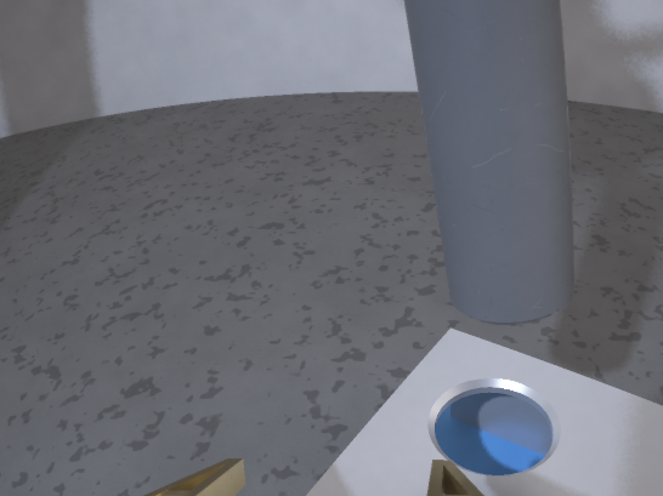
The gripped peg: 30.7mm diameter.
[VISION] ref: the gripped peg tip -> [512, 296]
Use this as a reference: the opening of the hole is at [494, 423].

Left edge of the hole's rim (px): [435, 417]
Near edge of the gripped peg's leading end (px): [509, 325]
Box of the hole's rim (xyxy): [434, 382, 554, 470]
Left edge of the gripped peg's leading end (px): [459, 298]
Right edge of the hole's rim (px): [554, 430]
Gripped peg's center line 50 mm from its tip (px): [493, 96]
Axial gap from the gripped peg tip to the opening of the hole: 46.5 mm
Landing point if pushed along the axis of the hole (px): [498, 423]
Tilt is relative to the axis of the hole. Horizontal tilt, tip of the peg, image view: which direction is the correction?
Left
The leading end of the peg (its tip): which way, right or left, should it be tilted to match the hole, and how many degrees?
Left, 9°
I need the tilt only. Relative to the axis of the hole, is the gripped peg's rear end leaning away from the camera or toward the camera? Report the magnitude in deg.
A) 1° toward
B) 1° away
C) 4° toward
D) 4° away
D
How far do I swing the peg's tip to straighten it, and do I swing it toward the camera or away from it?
4°, away from the camera
